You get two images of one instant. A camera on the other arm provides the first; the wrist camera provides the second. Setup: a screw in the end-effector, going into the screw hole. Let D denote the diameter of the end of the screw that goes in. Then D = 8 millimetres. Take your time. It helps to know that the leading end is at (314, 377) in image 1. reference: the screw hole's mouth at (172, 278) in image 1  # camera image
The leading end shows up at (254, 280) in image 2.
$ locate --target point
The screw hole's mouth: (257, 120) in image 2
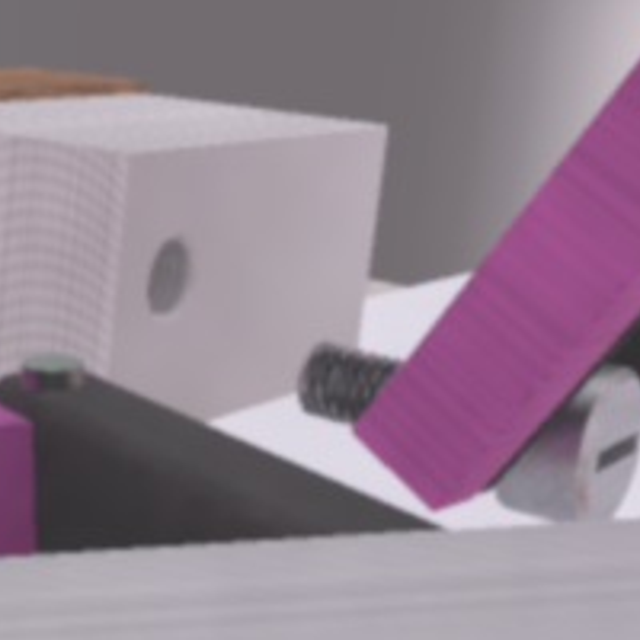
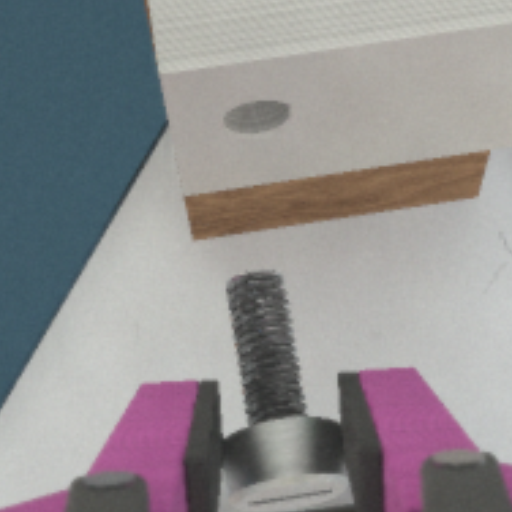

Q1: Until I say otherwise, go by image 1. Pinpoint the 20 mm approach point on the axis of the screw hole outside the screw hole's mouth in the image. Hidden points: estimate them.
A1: (343, 315)
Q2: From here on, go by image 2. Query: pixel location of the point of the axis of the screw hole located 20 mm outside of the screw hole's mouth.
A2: (282, 261)
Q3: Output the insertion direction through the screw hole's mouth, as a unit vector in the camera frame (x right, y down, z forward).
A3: [-0.16, -0.93, 0.32]
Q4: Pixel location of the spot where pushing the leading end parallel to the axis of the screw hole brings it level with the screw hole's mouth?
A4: (232, 147)
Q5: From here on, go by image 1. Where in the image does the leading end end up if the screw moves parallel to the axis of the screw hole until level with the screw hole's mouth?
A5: (149, 336)
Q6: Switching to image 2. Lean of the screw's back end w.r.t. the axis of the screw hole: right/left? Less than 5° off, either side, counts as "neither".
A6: neither
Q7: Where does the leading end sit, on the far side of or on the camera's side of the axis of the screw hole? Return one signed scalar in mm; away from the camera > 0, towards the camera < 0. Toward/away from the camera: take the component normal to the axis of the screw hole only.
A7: 6.0
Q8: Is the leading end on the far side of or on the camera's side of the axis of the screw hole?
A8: Far side
